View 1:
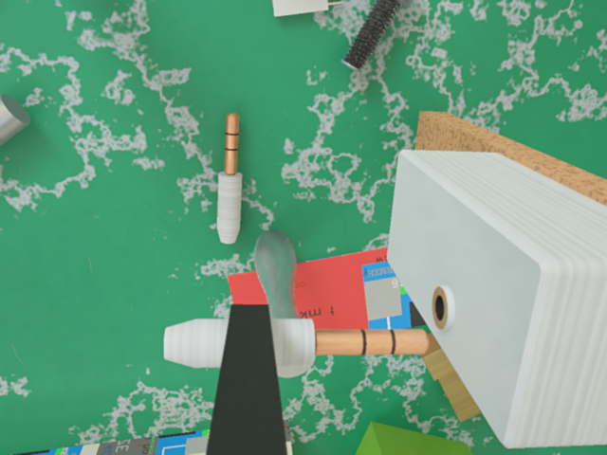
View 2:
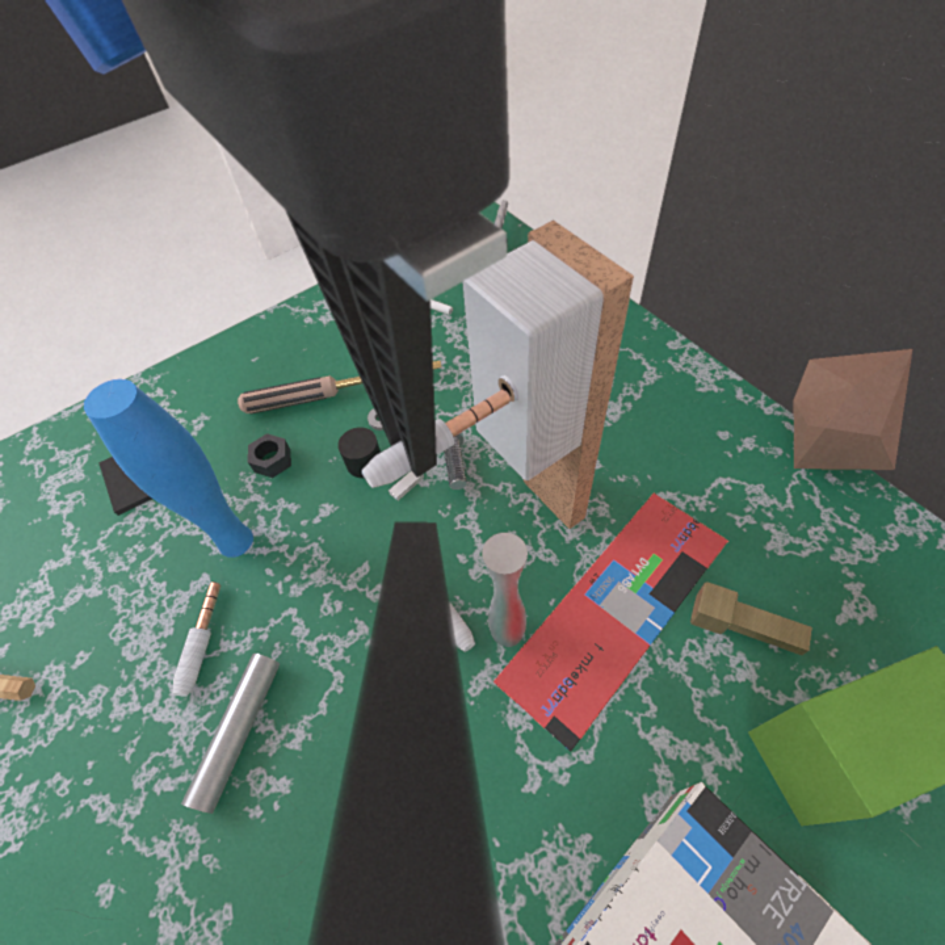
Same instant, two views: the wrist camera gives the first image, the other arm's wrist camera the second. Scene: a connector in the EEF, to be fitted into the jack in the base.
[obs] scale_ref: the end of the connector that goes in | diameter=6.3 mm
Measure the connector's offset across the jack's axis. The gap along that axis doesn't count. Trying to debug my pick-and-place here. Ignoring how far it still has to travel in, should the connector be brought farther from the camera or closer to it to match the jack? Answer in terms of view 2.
Farther

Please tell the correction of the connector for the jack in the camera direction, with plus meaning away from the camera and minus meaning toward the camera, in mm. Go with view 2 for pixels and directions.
+8.6 mm

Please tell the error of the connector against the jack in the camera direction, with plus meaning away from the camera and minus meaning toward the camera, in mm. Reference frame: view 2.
-8.6 mm
